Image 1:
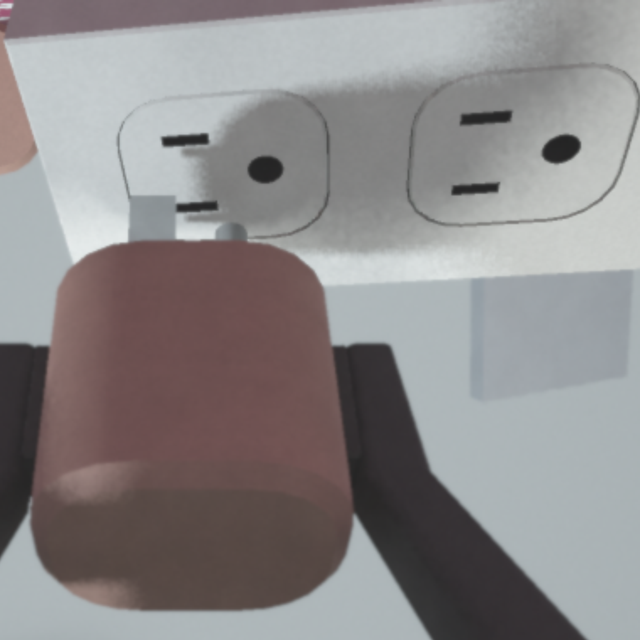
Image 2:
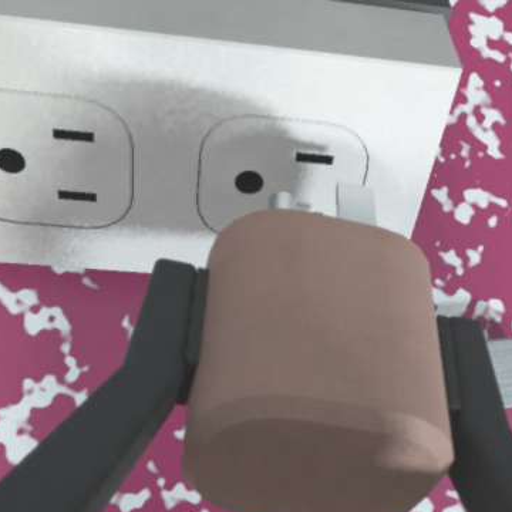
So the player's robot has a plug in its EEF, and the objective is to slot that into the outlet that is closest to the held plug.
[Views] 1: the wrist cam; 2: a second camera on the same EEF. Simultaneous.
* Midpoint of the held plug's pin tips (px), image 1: [190, 233]
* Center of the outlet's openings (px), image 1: [225, 172]
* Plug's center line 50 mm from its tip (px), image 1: [191, 529]
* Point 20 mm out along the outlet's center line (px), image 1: [222, 272]
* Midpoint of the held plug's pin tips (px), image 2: [314, 207]
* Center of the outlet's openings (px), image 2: [281, 185]
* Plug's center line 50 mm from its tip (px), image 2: [315, 456]
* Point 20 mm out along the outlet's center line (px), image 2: [285, 258]
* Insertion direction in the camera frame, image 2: [-0.06, -0.73, 0.68]
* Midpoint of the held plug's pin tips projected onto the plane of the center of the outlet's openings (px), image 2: [311, 175]
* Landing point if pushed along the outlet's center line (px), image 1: [192, 188]
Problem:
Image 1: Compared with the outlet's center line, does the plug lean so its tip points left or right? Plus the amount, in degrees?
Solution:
Left, 2°
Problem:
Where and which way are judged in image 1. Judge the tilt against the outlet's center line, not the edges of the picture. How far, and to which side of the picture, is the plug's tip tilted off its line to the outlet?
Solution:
2° to the left
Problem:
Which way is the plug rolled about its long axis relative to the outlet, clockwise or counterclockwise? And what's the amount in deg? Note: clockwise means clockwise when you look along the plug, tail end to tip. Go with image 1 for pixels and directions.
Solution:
Clockwise, 7°
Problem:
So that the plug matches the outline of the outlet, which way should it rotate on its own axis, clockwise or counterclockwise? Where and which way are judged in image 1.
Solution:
Counterclockwise
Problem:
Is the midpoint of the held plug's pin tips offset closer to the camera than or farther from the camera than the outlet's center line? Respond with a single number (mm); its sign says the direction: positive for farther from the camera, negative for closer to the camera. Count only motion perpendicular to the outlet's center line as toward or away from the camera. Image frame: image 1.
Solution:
3.4
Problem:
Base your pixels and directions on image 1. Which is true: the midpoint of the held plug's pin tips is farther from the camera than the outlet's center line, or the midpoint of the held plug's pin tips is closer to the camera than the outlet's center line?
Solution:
Farther
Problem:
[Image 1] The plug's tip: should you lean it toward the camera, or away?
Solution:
toward
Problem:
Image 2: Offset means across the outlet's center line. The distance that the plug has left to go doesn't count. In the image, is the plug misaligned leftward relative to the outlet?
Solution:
No
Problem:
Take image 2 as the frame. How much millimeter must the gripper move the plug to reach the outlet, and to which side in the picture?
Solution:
5.6 mm to the left
